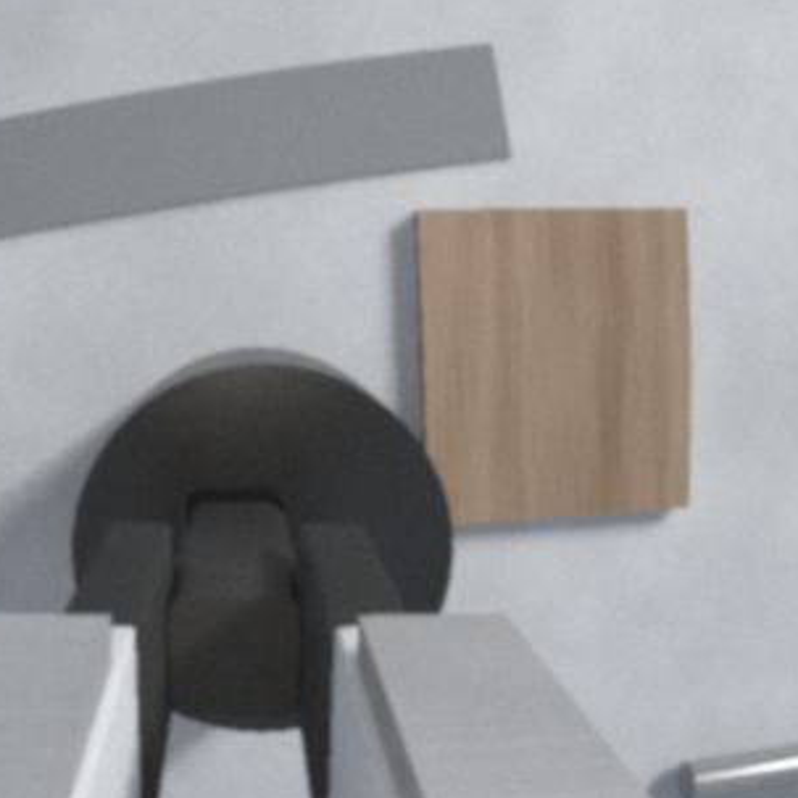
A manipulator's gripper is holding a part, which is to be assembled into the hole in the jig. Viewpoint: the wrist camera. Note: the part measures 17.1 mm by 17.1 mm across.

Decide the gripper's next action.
It's lined up and straight, so push it straight in.
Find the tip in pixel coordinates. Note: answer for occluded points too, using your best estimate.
(235, 551)
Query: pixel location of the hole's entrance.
(234, 539)
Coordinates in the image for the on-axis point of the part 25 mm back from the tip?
(235, 594)
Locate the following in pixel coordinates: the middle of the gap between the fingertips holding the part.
(234, 616)
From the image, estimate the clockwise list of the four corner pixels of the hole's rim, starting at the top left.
(184, 490), (283, 491), (282, 586), (185, 585)
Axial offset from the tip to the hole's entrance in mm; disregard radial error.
Hard to tell when looking along the axis: about 0 to 12 mm. A side view would help.
